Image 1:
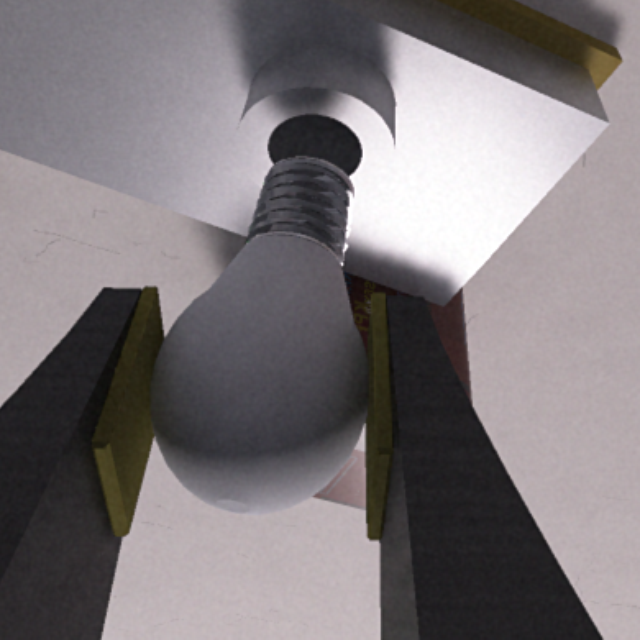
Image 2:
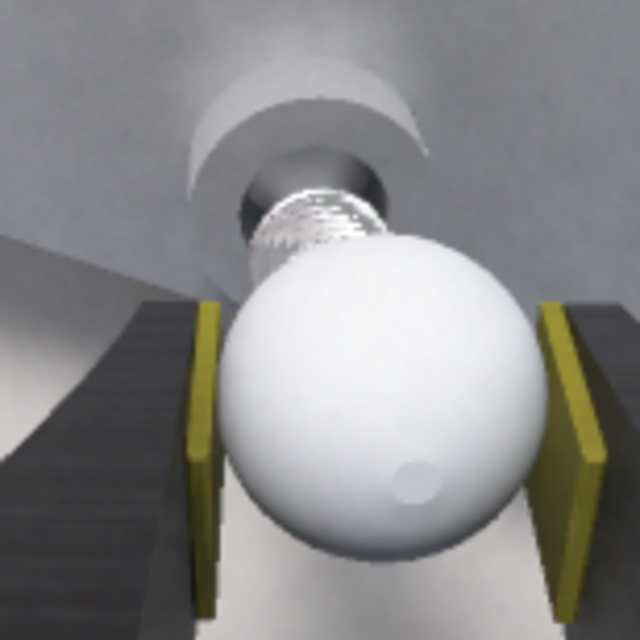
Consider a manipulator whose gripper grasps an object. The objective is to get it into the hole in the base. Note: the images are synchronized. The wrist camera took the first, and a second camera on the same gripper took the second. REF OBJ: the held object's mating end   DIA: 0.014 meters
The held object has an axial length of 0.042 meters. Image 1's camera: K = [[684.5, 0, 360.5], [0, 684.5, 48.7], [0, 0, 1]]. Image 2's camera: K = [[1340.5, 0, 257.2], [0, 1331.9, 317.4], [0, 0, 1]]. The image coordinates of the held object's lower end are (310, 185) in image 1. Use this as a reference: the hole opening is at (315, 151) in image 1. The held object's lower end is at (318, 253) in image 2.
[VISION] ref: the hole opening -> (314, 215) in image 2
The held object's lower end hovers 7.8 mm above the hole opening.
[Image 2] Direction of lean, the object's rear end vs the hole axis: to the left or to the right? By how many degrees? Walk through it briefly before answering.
Leading end at (318, 253)
30 mm back along its center line: (380, 399)
If it were straight, that would be at (349, 433)
The difference has a component of 36.1 px to the right
At about 13.12 px/mm, that's 36.1 / 13.12 = 2.8 mm
Its rear end leans asin(2.8 / 30) = 5° that way, so its leading end points to the left
Answer: Right, 5°

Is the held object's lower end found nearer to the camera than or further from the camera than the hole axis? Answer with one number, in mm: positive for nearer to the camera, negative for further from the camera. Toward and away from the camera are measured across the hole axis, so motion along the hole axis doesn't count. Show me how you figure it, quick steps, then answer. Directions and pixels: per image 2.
Image 2: leading end at (318, 253), hole at (314, 215)
Image 1: leading end at (310, 185), hole at (315, 151)
Let g be the gap along the axis, d the offset away from image 2's camera, and s the offset to the right in image 2
s ≈ -0.2 mm
In image 2 it looks 3.6 mm out along the axis: 0.45 g + 0.89 d = 3.6
In image 1 it looks 5.1 mm out along the axis: 0.68 g - 0.71 d + 0.2 s = 5.1
Solving: g = 7.7 mm, d = 0.1 mm
Answer: -0.1

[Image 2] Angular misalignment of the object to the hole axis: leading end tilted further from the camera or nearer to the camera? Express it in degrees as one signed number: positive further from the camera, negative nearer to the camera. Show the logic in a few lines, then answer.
If it were straight, the object would be seen about 28° from end-on
It's seen about 24° from end-on
Its rear end leans 28 - 24 = 4° nearer to the camera, so its leading end points further from the camera
Answer: 4

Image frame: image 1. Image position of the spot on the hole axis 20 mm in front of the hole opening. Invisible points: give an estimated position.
(299, 251)

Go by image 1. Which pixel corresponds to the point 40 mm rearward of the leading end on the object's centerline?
(238, 483)

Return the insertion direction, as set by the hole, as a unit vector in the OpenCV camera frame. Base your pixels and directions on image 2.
[-0.04, -0.51, 0.86]

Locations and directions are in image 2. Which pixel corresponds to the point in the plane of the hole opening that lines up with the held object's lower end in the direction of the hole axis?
(312, 217)

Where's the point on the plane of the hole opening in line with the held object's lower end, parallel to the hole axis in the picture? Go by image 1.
(316, 150)

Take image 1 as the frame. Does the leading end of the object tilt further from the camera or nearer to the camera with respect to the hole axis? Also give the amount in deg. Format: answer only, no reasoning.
Nearer, 6°

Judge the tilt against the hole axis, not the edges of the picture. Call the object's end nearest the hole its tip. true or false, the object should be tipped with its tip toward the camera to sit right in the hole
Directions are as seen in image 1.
false
